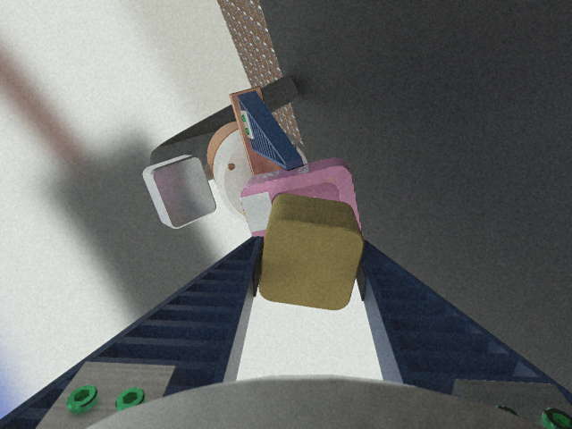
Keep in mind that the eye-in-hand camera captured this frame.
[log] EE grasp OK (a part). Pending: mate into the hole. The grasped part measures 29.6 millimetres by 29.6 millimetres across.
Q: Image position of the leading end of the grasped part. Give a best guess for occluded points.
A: (308, 234)

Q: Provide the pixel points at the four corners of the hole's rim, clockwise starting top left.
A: (268, 194), (337, 179), (349, 241), (285, 254)

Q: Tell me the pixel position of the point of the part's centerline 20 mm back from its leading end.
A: (309, 262)

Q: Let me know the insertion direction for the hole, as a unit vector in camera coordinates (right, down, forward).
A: [0.05, -0.39, 0.92]

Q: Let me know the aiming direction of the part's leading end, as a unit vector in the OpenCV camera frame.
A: [0.05, -0.39, 0.92]

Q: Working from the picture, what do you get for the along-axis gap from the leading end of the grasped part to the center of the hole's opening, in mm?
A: 27.7 mm

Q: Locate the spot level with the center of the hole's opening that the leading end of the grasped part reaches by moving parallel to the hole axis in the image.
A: (307, 206)

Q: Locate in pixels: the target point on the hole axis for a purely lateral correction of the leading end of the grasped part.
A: (311, 247)

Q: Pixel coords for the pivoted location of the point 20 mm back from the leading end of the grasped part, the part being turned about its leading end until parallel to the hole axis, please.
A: (309, 262)

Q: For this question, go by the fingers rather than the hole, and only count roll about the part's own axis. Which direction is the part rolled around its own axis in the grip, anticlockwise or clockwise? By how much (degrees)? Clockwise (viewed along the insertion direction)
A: Clockwise, 7°

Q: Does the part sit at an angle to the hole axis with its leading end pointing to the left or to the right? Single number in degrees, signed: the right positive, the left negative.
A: 0

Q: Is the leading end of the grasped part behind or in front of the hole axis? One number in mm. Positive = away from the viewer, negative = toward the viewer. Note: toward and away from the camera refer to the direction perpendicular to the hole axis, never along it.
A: -5.8

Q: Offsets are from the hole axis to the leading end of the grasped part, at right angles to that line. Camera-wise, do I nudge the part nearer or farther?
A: farther

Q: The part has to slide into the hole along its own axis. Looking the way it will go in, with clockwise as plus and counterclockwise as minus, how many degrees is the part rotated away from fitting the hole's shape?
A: +22°

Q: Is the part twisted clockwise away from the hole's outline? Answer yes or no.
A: Yes

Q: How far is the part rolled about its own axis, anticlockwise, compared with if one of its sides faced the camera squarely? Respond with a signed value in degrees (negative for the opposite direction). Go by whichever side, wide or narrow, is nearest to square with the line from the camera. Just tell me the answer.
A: -11

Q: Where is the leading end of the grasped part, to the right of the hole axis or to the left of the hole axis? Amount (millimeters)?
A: Left, 0.8 mm

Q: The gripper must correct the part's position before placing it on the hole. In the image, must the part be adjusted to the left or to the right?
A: To the right
